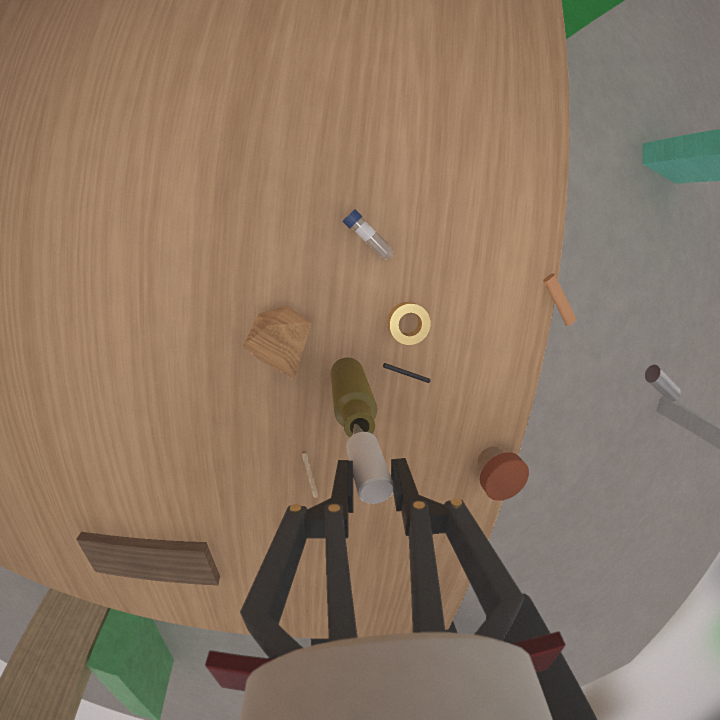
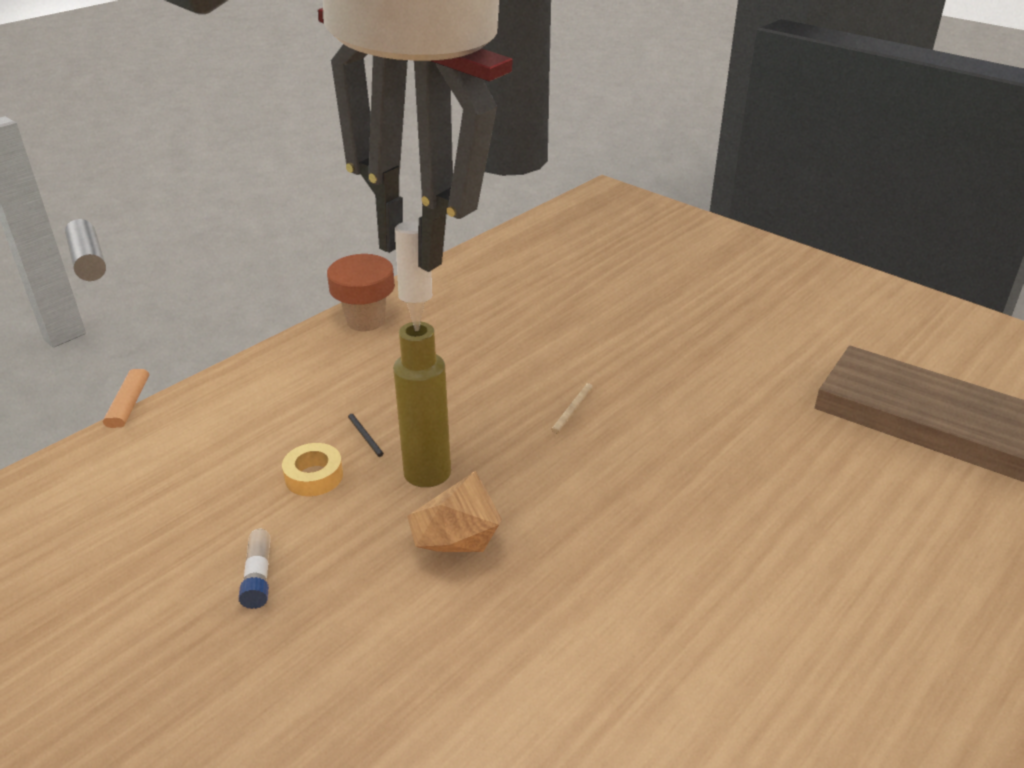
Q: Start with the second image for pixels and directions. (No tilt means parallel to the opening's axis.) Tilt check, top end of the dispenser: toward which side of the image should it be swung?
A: Left
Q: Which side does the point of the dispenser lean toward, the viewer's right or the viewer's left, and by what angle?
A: The viewer's left, 2°
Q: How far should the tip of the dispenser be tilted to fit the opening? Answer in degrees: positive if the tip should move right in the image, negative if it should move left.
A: +2°
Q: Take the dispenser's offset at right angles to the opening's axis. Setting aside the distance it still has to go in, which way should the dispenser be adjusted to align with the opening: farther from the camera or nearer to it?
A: Farther
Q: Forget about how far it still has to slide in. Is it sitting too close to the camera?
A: Yes
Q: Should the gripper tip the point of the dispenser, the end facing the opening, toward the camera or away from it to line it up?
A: Away from it
